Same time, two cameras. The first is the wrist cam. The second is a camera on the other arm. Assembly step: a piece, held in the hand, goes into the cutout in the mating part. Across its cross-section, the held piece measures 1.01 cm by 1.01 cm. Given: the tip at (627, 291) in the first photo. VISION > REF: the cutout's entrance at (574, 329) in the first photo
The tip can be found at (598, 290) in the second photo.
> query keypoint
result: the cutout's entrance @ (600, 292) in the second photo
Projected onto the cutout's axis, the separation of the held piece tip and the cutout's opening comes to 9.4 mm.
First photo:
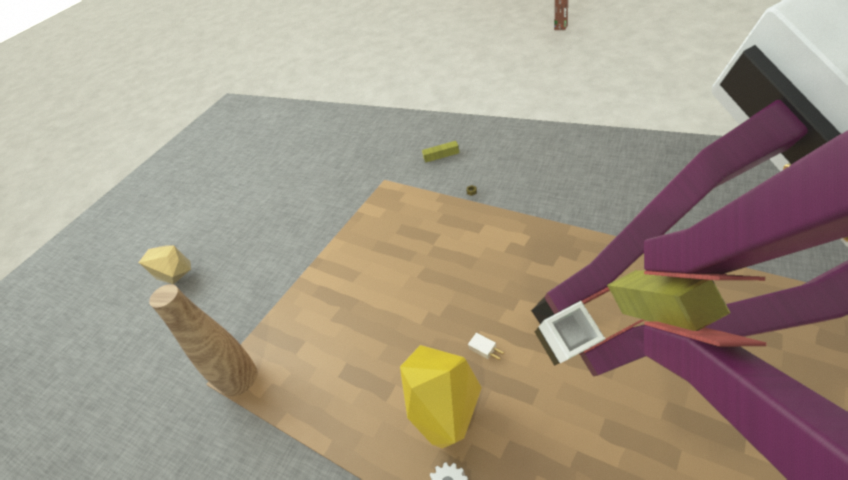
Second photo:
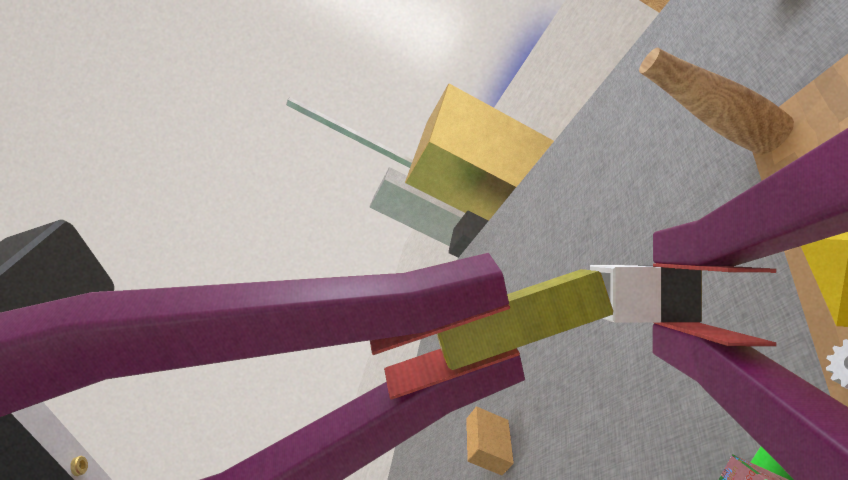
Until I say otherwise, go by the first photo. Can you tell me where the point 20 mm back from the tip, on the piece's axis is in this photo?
(661, 297)

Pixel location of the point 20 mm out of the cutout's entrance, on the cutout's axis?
(590, 318)

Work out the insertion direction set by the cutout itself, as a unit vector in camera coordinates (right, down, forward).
[0.07, 0.33, 0.94]

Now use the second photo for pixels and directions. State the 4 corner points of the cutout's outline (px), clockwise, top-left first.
(591, 271), (610, 273), (610, 314), (591, 309)

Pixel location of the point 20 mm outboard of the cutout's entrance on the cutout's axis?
(528, 292)

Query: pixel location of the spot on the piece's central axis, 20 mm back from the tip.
(517, 318)

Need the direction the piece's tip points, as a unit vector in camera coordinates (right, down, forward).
[0.95, -0.31, 0.05]

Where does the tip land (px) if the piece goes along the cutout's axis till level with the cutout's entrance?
(637, 290)

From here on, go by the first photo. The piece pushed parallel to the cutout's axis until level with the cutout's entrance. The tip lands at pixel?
(618, 298)

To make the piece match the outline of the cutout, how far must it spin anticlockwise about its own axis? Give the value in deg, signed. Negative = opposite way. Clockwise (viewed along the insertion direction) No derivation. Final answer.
-1

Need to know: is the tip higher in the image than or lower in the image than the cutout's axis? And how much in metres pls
0.0100 m higher

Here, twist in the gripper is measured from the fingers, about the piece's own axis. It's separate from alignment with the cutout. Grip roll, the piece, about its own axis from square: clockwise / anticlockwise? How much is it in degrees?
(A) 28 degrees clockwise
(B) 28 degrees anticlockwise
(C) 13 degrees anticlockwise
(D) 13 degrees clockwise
B

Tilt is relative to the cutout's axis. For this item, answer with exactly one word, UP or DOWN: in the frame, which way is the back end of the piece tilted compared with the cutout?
DOWN

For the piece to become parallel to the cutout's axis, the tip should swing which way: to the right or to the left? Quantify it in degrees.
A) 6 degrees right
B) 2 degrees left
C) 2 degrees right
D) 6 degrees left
A

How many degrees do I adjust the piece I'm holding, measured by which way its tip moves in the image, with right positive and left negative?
6°
